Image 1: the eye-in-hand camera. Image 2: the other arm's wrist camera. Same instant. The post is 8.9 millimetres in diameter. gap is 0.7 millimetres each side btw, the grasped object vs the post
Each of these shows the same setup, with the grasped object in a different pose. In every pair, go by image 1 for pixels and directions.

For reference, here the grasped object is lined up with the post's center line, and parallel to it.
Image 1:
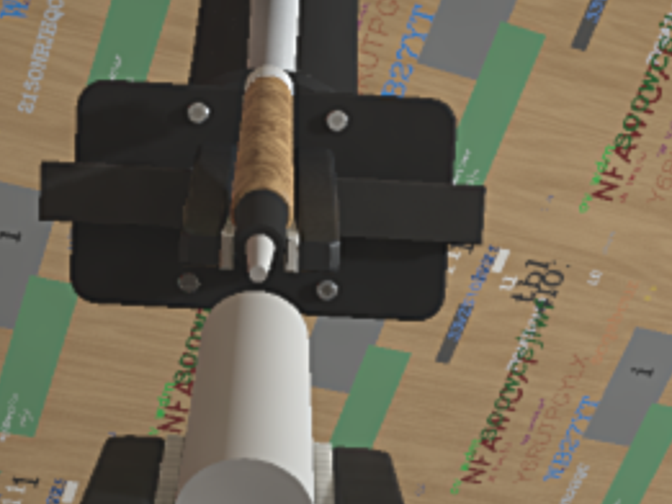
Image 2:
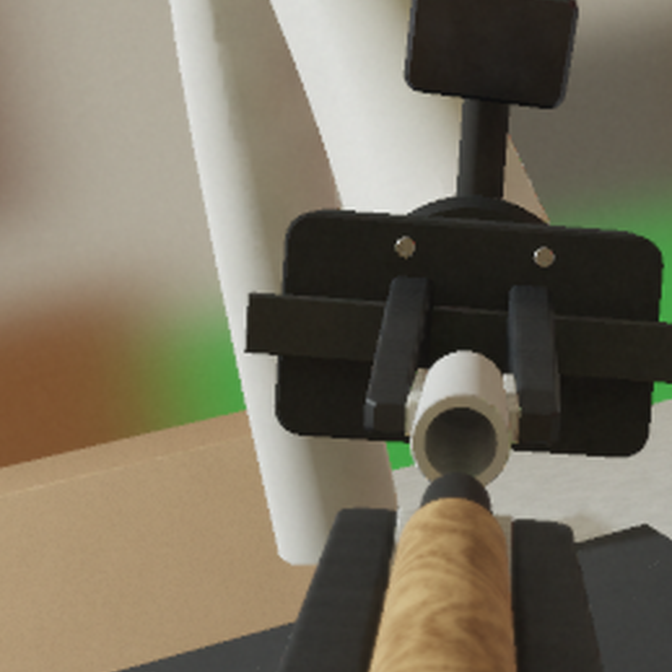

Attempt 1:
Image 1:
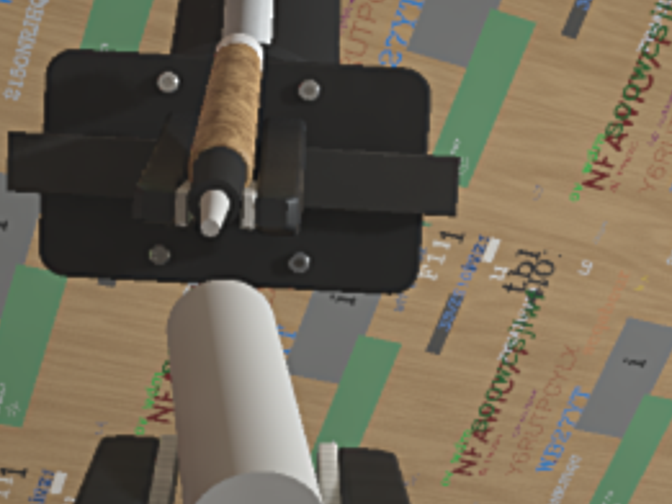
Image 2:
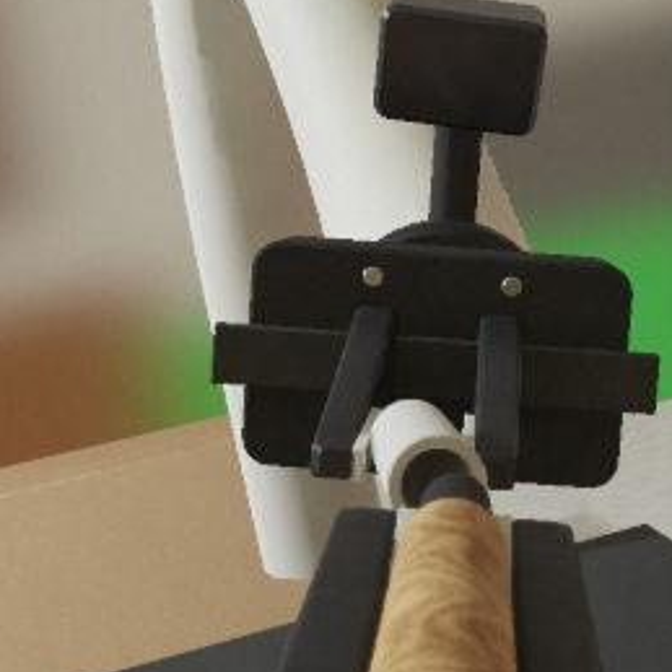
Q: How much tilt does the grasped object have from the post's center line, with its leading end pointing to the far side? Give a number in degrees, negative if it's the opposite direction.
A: -3

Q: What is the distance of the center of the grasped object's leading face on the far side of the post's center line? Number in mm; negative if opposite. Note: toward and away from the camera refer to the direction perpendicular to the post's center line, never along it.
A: 5.5

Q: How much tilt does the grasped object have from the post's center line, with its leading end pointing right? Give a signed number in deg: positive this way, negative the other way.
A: -8
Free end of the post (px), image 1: [210, 227]
